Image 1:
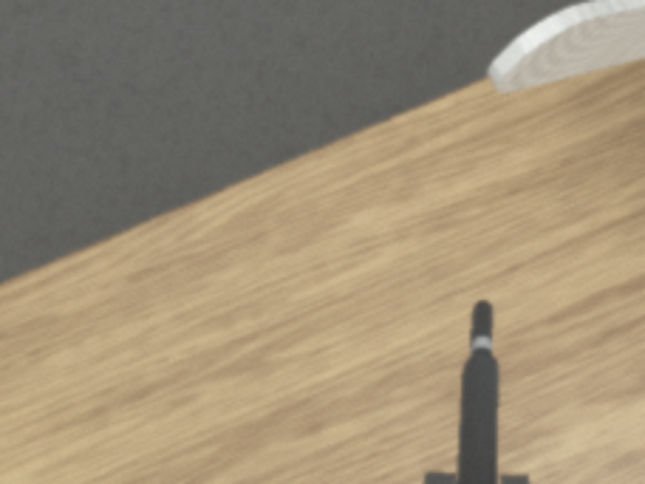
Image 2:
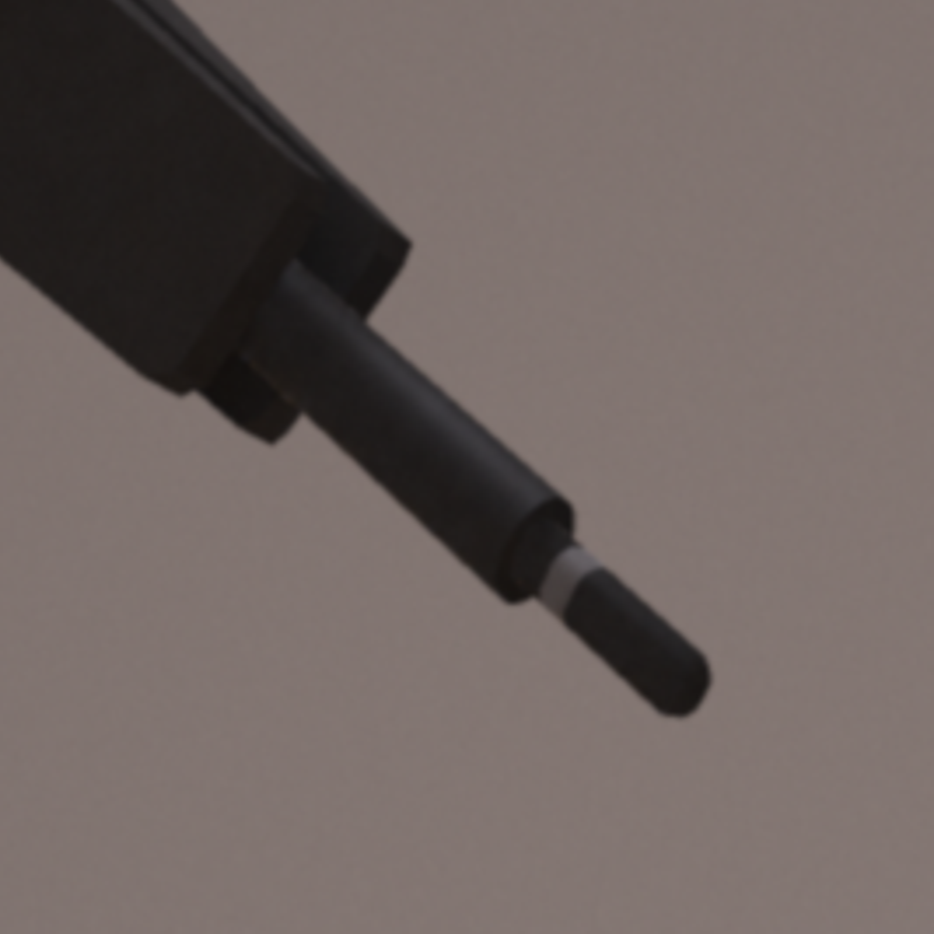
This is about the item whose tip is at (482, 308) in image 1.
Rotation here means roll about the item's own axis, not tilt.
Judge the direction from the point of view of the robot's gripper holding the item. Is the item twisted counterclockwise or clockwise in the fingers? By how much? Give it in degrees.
clockwise, 15.2 degrees
